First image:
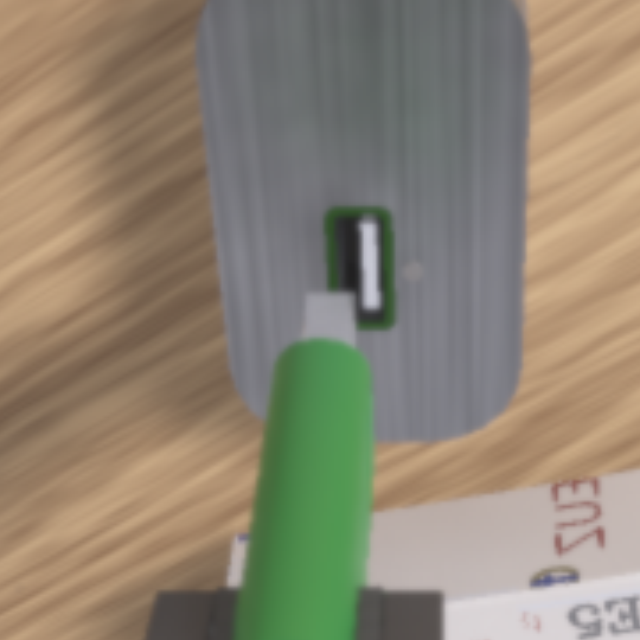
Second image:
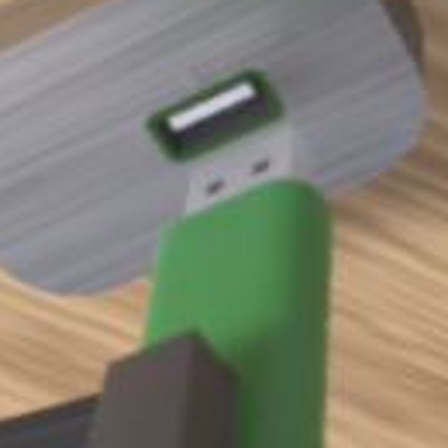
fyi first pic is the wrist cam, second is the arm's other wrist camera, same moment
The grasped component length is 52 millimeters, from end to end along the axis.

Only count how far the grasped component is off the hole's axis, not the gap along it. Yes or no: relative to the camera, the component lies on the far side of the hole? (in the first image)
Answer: Yes
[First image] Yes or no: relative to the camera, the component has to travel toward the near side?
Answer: Yes
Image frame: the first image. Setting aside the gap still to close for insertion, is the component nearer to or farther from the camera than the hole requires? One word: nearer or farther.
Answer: farther
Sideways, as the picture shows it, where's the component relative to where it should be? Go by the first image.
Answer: Too far left
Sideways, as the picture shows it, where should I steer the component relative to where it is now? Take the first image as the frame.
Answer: Further right
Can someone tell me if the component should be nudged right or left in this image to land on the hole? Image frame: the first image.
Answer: It should be nudged right.
